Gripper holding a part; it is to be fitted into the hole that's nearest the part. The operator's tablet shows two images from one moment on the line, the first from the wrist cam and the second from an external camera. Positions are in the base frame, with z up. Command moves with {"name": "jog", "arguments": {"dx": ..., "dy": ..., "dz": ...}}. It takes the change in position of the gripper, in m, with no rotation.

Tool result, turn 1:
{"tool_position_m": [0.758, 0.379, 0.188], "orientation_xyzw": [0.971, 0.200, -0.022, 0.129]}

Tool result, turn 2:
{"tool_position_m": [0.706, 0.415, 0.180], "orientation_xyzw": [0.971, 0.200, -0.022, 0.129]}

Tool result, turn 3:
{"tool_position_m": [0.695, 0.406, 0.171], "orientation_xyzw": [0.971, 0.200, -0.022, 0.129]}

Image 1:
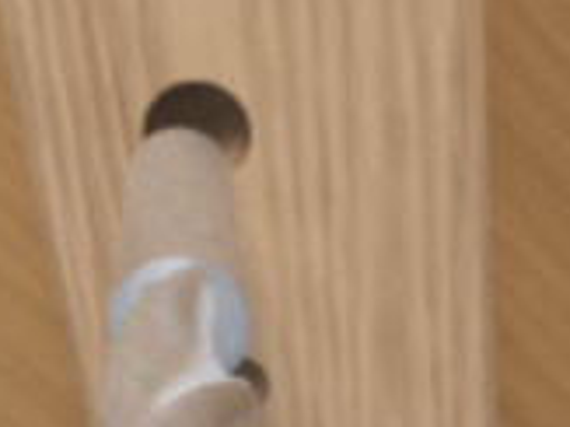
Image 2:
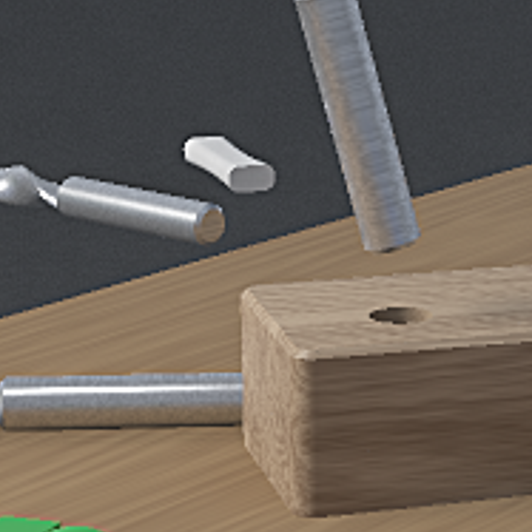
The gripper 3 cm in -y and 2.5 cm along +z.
{"name": "jog", "arguments": {"dx": 0.000, "dy": -0.030, "dz": 0.025}}
